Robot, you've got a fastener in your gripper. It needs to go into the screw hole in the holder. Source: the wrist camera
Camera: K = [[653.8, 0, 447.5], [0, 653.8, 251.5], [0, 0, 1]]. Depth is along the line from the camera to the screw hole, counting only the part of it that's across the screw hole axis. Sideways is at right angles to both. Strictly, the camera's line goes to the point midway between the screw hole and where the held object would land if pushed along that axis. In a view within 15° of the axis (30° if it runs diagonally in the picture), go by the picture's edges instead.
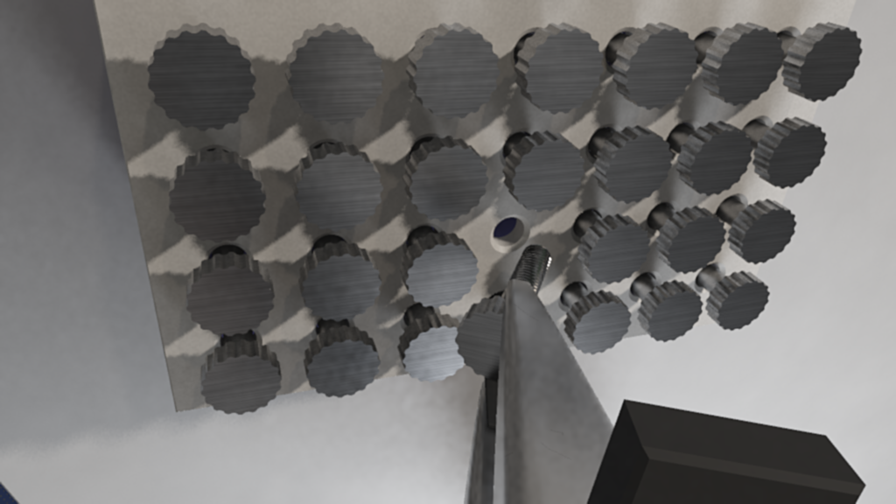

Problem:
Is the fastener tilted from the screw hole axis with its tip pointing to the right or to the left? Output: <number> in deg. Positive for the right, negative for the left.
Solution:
+28
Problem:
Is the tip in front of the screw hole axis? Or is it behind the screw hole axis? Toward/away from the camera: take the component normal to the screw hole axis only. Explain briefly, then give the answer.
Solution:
Tip at (536, 256), screw hole at (510, 234)
Gap along the axis ≈ 11.7 mm
Pushed straight in, it lands at (519, 235)
Its miss has a component of 6.6 px away from the viewer
Scale that way ≈ 2.78 px/mm
Offset = 6.6 / 2.78 = 2.4 mm
So: Behind
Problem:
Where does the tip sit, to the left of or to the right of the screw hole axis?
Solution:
Right
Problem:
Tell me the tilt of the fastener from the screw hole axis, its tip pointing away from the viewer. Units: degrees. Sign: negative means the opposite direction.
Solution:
+25
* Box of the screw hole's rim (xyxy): [494, 219, 526, 248]
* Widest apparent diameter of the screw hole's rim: 34 px
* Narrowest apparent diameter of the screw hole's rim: 27 px
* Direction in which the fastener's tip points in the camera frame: [0.32, -0.47, 0.82]
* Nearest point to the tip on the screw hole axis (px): (527, 255)
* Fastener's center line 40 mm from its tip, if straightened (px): (612, 348)
